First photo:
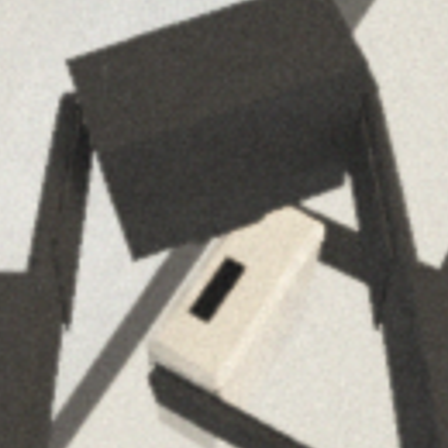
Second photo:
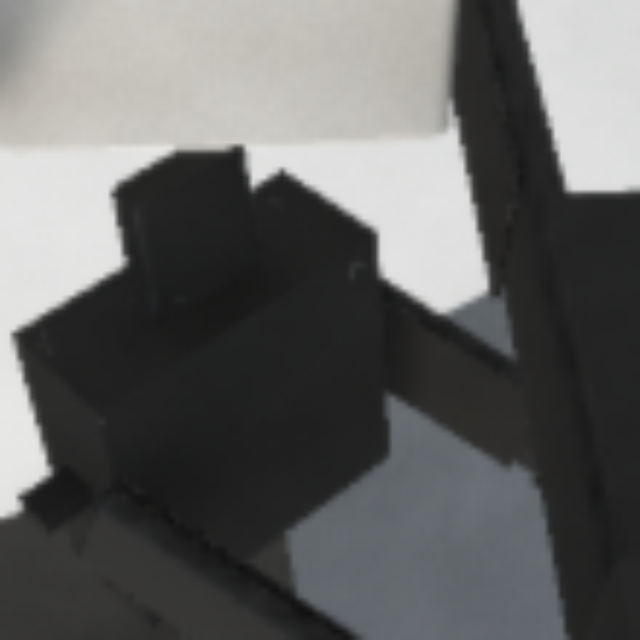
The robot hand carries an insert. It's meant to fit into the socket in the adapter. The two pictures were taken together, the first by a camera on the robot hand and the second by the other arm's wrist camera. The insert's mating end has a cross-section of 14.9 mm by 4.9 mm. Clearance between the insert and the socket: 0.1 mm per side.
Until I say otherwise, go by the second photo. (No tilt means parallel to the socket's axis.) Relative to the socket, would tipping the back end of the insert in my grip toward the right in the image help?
No
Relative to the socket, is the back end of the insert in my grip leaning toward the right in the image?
Yes
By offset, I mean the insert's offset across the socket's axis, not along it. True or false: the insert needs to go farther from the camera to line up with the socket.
False
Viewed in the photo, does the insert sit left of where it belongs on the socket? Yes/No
Yes
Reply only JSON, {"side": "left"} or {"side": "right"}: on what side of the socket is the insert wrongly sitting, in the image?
{"side": "left"}
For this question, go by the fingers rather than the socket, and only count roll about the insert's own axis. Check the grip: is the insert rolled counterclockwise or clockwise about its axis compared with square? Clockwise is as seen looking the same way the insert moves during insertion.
Counterclockwise
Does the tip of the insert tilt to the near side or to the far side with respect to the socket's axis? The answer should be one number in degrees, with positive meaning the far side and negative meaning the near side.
0
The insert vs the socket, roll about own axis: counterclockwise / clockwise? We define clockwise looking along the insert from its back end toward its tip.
Clockwise
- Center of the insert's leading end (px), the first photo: [226, 222]
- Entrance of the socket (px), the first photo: [217, 289]
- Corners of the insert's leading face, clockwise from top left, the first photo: [187, 224], [255, 200], [264, 220], [195, 245]
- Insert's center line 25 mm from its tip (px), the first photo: [222, 163]
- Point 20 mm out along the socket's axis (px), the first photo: [219, 243]
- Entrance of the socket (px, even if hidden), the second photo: [256, 86]
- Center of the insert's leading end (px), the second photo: [178, 165]
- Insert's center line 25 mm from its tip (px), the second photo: [205, 334]
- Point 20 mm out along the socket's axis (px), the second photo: [256, 239]
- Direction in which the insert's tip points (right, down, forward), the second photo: [-0.12, -0.83, -0.55]
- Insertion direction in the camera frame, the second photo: [-0.03, -0.83, -0.55]
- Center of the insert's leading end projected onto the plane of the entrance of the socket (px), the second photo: [174, 70]
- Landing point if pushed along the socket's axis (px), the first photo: [224, 251]
